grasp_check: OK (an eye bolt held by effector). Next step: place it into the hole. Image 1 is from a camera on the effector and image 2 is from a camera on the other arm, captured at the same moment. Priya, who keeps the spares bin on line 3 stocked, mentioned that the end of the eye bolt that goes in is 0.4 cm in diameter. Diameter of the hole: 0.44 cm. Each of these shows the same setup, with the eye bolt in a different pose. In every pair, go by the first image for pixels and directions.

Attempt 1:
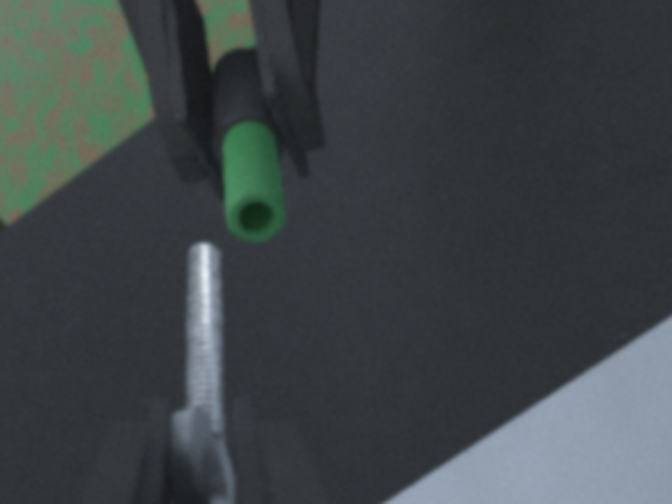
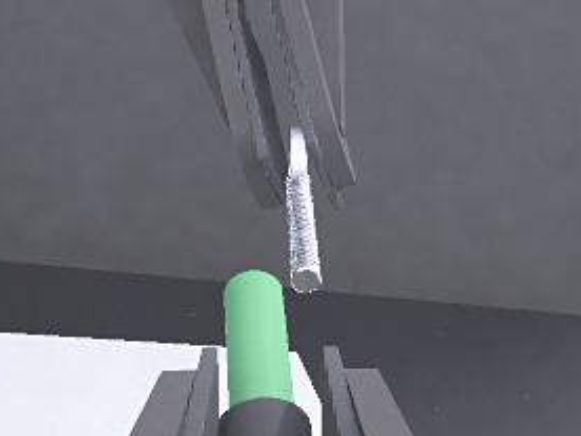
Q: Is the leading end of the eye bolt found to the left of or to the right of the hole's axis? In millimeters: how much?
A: 6.4 mm left
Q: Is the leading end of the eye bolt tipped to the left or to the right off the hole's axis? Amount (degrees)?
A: 0.6° right
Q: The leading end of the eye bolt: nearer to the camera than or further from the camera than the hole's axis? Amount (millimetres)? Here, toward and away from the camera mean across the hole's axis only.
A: 3.2 mm further
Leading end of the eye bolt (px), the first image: (204, 255)

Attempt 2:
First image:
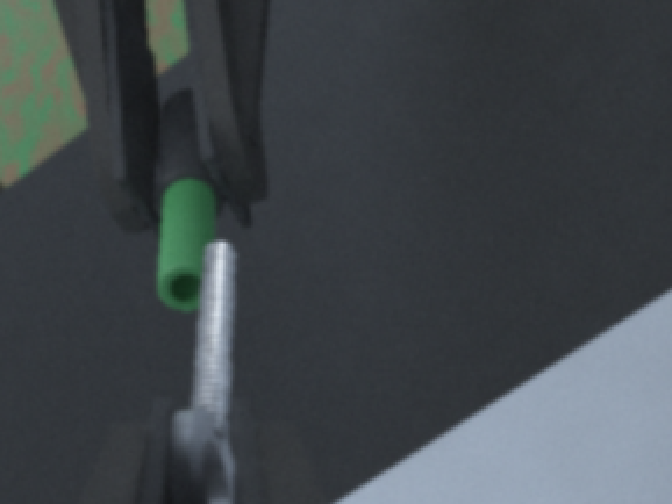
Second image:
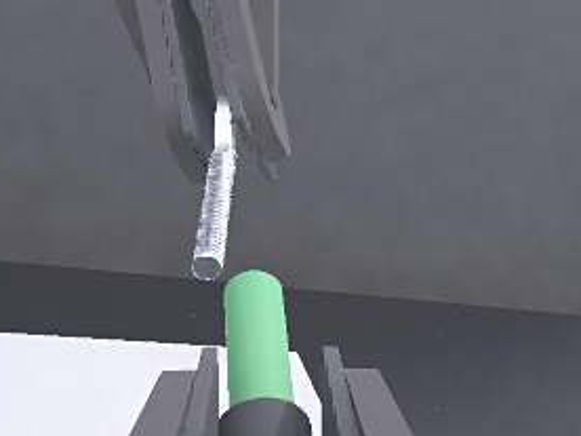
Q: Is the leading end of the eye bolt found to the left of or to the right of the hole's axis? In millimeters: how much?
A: 4.1 mm right
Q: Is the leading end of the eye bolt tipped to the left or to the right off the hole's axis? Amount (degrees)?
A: 3.1° right
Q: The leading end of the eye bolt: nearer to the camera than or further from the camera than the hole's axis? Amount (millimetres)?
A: 5.4 mm nearer
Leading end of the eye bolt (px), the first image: (220, 253)
